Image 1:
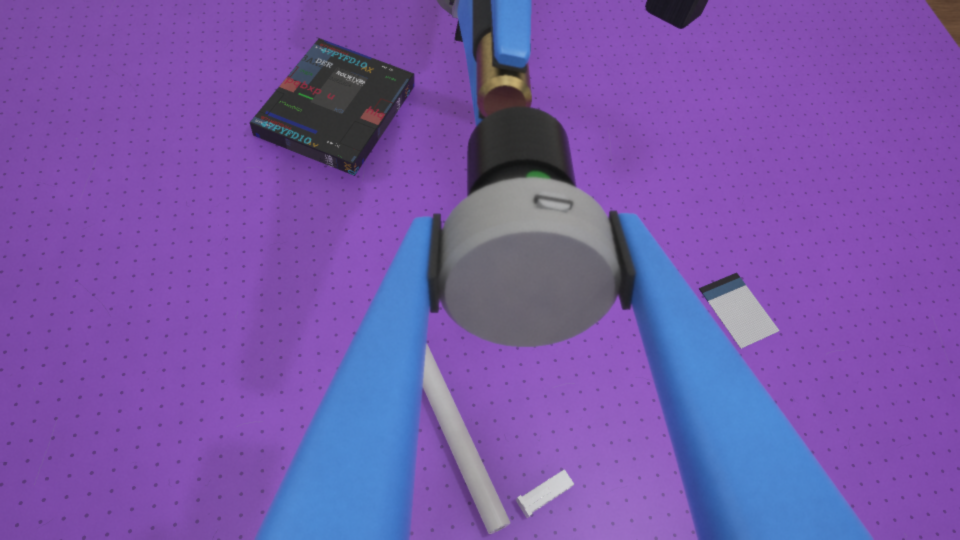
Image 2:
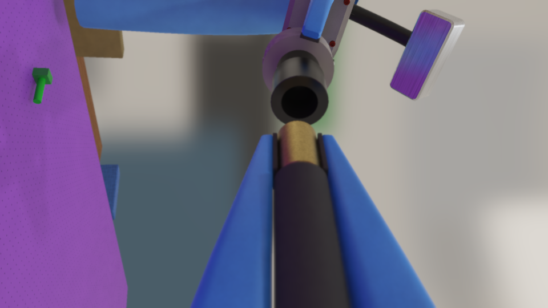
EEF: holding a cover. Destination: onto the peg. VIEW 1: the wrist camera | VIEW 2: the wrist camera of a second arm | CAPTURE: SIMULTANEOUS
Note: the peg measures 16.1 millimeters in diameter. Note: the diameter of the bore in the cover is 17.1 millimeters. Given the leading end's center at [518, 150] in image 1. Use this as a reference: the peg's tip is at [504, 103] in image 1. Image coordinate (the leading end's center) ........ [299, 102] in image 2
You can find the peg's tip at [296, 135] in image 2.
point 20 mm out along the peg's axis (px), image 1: [506, 146]
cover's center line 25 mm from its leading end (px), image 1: [523, 212]
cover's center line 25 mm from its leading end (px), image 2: [298, 80]
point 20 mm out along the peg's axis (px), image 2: [294, 111]
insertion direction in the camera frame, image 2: [0.00, 0.58, -0.81]
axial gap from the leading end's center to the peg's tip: 24.4 mm
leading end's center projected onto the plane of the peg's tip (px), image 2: [302, 130]
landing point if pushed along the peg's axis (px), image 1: [514, 98]
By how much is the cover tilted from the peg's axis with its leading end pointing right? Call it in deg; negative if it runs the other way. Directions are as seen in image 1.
-0.2
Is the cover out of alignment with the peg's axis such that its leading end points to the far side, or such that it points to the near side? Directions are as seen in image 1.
far side
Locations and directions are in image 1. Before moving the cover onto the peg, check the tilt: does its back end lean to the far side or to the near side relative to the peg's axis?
near side
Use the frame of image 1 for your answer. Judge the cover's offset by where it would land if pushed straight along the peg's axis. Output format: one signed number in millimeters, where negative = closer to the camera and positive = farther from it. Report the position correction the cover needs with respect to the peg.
1.7
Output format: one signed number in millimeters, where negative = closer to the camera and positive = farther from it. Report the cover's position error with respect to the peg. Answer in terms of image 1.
-1.7
